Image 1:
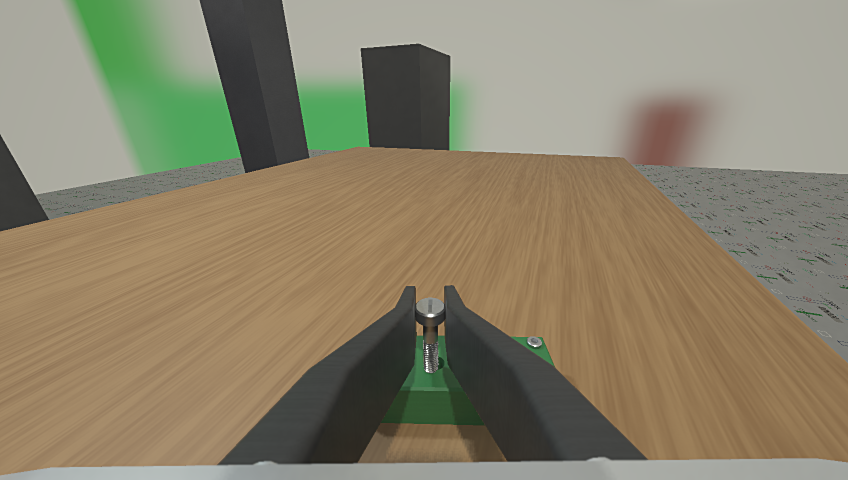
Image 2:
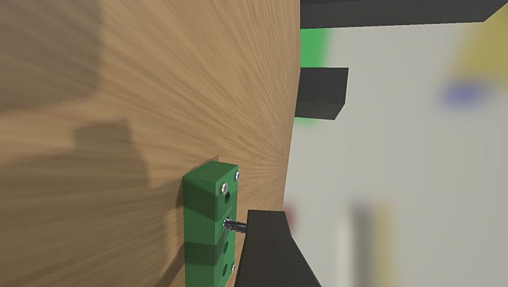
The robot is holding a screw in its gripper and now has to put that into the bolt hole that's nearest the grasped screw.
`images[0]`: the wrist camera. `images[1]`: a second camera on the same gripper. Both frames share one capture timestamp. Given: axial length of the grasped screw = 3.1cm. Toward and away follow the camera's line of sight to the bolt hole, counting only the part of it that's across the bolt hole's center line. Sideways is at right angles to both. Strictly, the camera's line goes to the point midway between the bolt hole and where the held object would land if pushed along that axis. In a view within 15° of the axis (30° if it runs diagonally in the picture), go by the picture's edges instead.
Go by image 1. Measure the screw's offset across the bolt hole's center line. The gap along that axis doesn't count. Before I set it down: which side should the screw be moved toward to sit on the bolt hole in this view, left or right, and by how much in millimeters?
Right, 1.9 millimeters
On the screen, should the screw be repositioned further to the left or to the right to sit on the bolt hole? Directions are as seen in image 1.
It should be repositioned further to the right.
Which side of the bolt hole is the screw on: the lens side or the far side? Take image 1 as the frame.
the lens side
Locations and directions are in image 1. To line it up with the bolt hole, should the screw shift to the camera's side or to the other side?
the other side
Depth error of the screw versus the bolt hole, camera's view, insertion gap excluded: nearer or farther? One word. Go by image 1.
nearer
